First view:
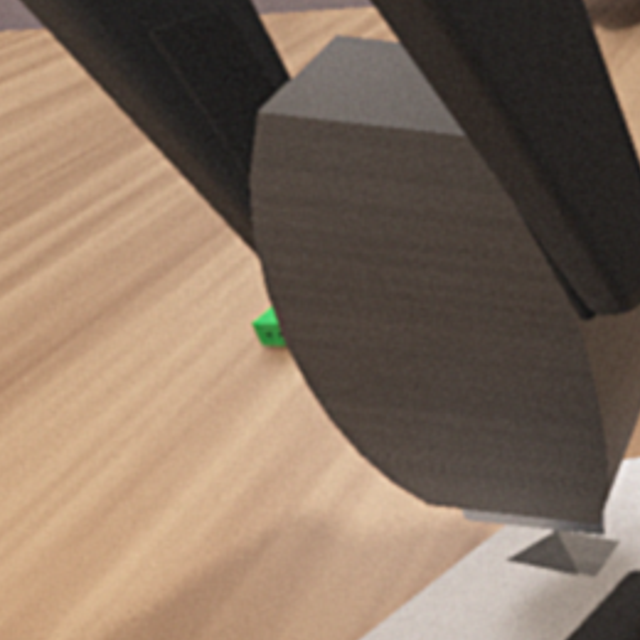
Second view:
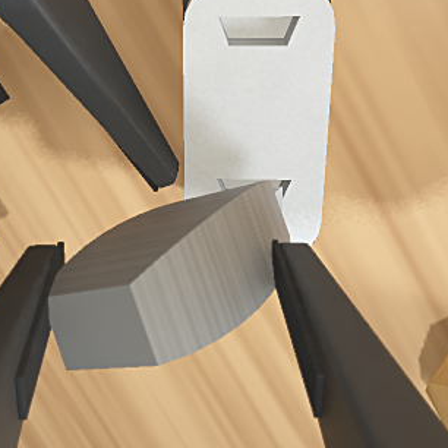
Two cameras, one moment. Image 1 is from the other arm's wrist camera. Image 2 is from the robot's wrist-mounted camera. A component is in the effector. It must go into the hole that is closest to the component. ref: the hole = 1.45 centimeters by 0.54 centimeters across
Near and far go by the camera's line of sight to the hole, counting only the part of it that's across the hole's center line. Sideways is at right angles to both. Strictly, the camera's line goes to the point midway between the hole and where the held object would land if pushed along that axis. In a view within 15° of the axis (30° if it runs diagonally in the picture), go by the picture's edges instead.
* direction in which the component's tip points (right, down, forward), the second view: [0.54, -0.17, 0.82]
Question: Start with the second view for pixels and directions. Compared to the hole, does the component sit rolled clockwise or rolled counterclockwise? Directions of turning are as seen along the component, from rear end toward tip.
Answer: counterclockwise
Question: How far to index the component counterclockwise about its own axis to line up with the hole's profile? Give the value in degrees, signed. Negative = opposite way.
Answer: -24.4
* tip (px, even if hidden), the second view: [255, 205]
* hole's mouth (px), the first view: [568, 552]
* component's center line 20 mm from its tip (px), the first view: [502, 371]
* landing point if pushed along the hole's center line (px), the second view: [253, 191]
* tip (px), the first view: [544, 508]
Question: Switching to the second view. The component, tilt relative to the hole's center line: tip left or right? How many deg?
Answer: 26.2° right
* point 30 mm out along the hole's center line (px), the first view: [429, 289]
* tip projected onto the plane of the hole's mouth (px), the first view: [567, 552]
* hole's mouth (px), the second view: [253, 191]
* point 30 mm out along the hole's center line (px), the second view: [265, 285]
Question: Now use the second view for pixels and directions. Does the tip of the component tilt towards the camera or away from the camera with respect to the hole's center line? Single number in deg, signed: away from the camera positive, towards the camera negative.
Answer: 11.7
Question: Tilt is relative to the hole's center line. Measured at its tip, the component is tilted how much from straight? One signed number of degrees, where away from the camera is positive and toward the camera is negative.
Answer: +11.7°
